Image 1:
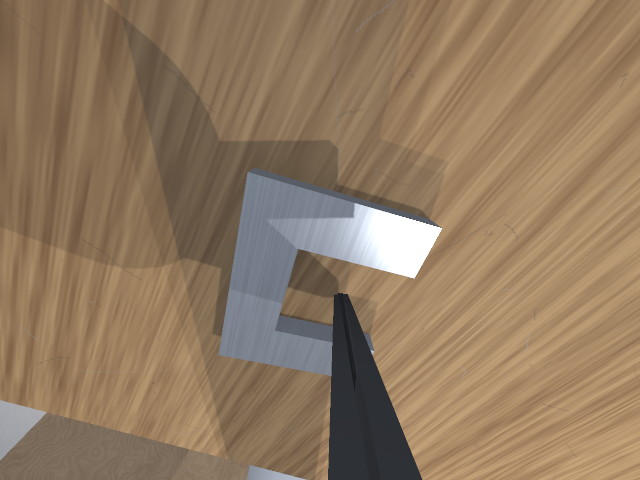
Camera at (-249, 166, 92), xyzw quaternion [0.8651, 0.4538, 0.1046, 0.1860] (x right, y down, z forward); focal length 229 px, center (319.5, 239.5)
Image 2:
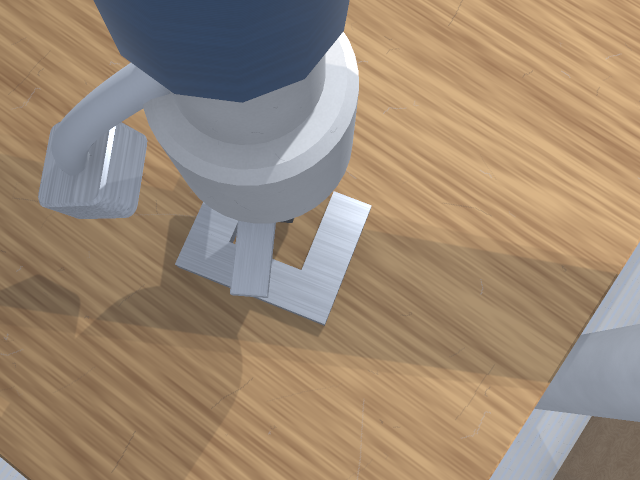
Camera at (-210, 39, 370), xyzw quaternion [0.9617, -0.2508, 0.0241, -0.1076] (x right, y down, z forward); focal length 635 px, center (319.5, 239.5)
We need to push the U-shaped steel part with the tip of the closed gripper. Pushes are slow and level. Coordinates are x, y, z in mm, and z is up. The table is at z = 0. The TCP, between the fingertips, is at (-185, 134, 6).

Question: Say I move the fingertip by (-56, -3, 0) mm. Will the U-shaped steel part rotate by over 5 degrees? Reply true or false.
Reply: true

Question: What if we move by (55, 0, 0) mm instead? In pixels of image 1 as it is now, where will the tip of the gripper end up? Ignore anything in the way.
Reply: (393, 366)
